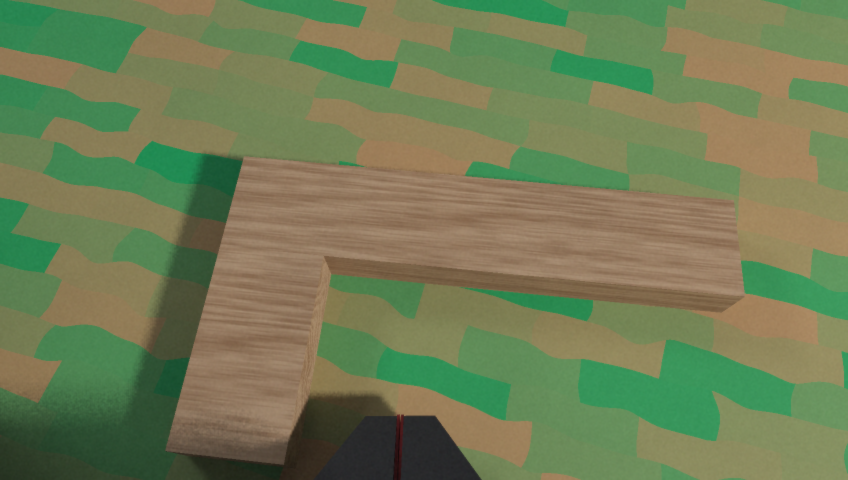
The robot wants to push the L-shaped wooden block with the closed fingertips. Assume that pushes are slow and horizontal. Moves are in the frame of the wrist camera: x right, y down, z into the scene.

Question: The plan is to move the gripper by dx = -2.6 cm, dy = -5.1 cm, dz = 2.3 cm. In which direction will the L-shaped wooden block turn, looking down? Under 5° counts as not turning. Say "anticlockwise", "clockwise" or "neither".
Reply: clockwise

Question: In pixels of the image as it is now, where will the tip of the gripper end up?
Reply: [309, 223]

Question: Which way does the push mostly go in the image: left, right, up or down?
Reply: up

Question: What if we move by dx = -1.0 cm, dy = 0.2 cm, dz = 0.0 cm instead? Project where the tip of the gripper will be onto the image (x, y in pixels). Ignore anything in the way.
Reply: [359, 444]
